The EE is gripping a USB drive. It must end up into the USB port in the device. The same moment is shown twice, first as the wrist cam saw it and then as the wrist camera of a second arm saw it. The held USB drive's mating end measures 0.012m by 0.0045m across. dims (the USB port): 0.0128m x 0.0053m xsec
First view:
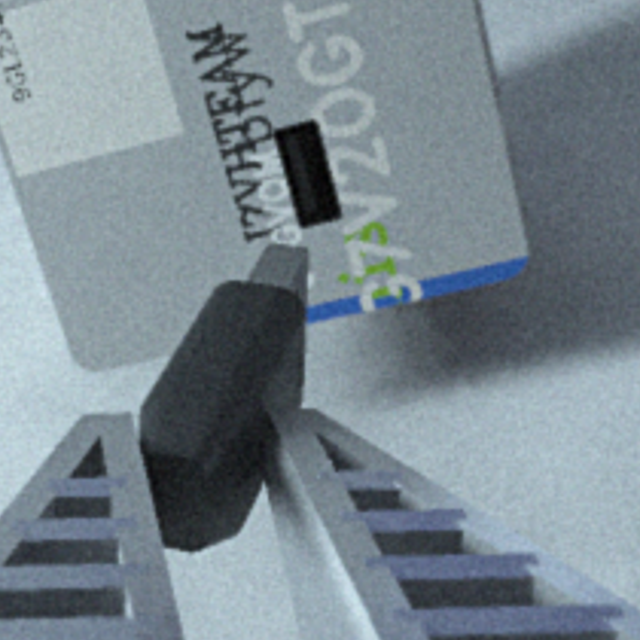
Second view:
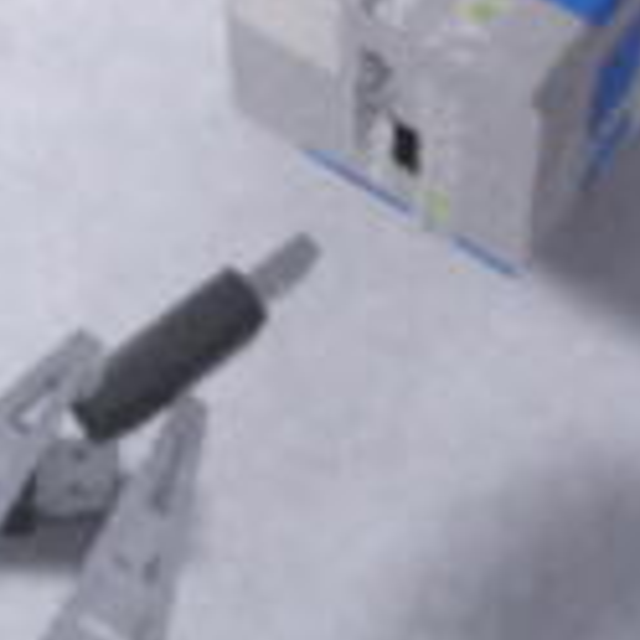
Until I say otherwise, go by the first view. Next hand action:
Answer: Swing the USB drive's tail end 14° right and 3° to the near side, pivoting on its tip. Turn it 17° counterclockwise, as seen from its tail end. Move the USB drive 2.2 mm right and 5.6 mm to the near side. Then slide it straight in.
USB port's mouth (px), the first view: (308, 174)
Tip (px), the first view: (287, 293)
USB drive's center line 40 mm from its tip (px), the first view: (174, 500)
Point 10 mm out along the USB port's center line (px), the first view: (308, 206)
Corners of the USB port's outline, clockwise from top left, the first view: (271, 129), (317, 117), (344, 218), (299, 229)
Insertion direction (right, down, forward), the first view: [0.15, -0.45, 0.88]
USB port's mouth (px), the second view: (405, 147)
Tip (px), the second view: (306, 253)
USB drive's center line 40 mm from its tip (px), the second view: (88, 420)
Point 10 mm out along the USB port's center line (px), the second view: (368, 195)
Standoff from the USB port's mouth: 21.0 mm
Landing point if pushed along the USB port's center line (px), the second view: (385, 153)
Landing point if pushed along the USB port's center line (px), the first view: (288, 219)
